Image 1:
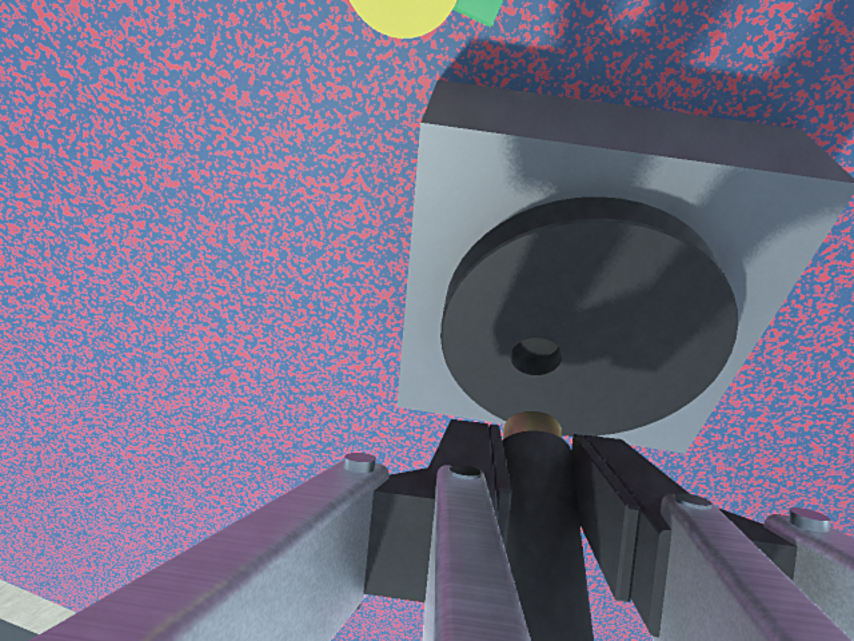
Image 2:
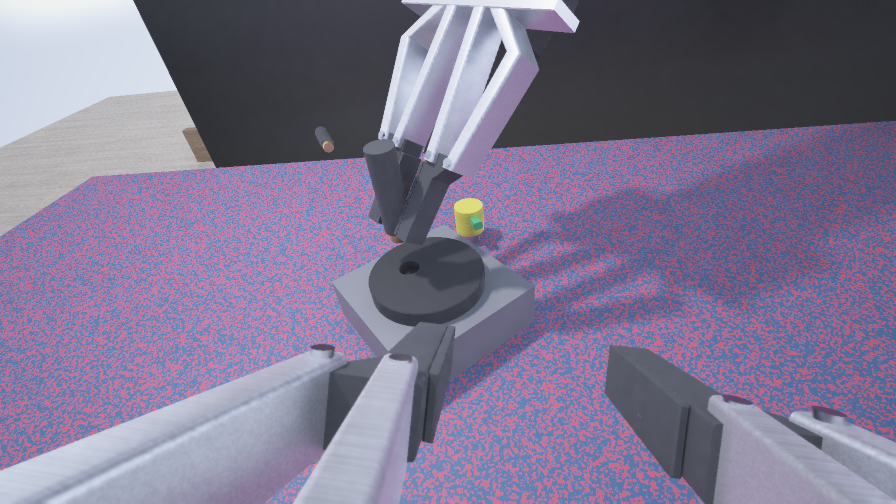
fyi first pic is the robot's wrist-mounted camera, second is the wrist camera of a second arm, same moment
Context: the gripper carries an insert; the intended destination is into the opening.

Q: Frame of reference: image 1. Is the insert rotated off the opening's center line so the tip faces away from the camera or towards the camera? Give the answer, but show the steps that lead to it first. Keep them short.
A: If it were straight, the insert would be seen about 50° from end-on
It's seen about 52° from end-on
Its back end leans 52 - 50 = 2° away from the camera, so its tip points towards the camera
Answer: Towards

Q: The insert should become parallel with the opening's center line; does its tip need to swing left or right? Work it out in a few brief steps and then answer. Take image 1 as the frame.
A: Tip at x=531, y=428
30 mm back along its center line: x=539, y=554
If it were straight, that would be at x=534, y=551
The difference has a component of 4.7 px right
At about 5.34 px/mm, that's 4.7 / 5.34 = 0.9 mm
Its back end leans asin(0.9 / 30) = 2° that way, so its tip points left
Answer: Right

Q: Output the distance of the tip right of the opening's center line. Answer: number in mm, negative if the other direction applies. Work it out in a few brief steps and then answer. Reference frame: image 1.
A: Tip at x=531, y=428, opening at x=536, y=357
Gap along the axis ≈ 24.1 mm
Pushed straight in, it lands at x=530, y=357
Its miss has a component of 5.7 px left
Scale that way ≈ 3.83 px/mm
Offset = 5.7 / 3.83 = 1.5 mm
Answer: -1.5

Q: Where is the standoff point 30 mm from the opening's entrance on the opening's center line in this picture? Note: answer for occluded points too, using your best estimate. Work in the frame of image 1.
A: x=539, y=448

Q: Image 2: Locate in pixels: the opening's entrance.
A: x=409, y=267

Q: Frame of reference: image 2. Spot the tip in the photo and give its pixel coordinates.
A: x=400, y=236

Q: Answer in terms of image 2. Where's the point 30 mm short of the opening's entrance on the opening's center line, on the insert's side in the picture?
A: x=400, y=229

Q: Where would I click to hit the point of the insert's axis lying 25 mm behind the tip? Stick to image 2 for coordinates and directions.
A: x=392, y=202

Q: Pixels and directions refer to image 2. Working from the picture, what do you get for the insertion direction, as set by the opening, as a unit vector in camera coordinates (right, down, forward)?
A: [0.11, 0.78, 0.61]

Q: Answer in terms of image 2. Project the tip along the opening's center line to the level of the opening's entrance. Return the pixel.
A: x=407, y=267

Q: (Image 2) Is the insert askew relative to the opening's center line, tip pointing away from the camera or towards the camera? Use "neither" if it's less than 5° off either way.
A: neither

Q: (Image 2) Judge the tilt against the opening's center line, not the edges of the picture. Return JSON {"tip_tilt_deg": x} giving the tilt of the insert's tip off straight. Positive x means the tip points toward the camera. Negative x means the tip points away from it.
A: {"tip_tilt_deg": -3}
